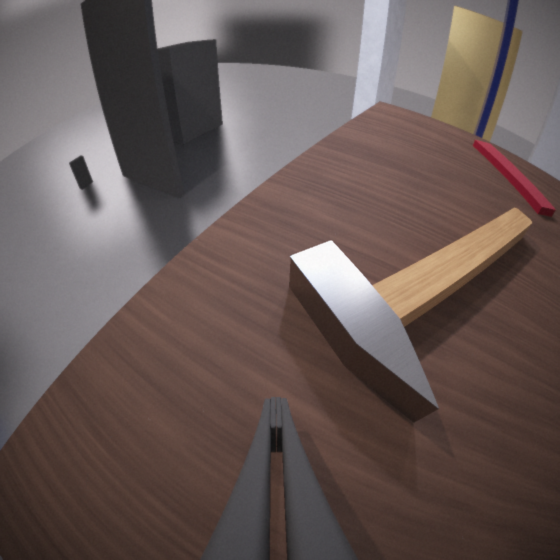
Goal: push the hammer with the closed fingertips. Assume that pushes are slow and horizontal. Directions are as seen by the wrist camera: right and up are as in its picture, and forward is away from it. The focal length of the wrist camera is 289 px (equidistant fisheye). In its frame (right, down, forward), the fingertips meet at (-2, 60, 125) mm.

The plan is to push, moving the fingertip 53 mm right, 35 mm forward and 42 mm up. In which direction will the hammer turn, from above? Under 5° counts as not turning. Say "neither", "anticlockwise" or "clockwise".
neither
